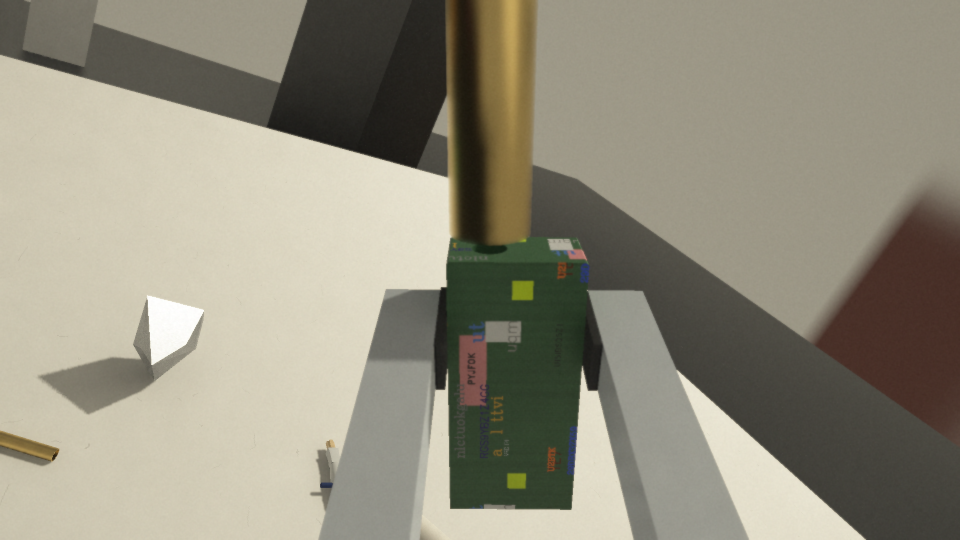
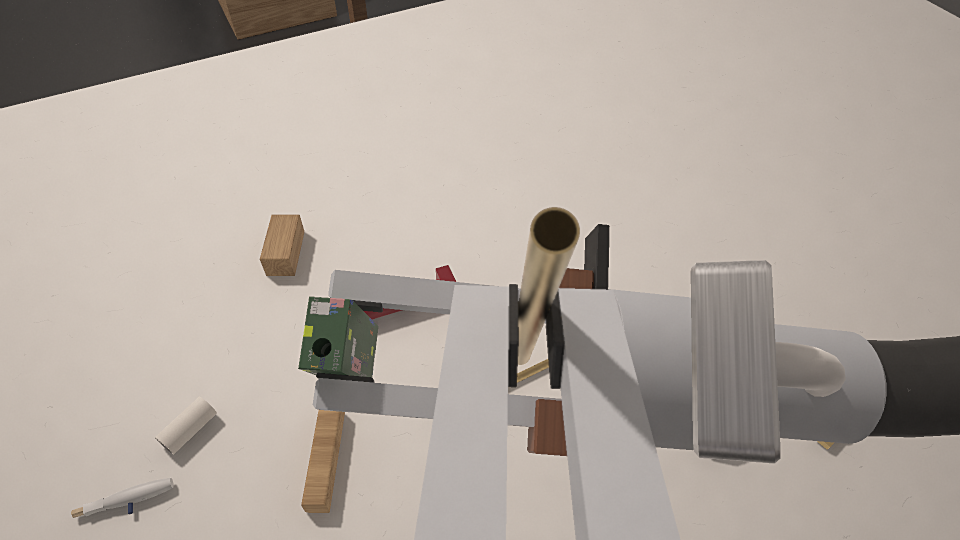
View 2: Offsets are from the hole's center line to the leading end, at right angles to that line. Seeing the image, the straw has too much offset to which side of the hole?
The right

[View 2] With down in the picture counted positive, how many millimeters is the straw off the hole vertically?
7.1 mm
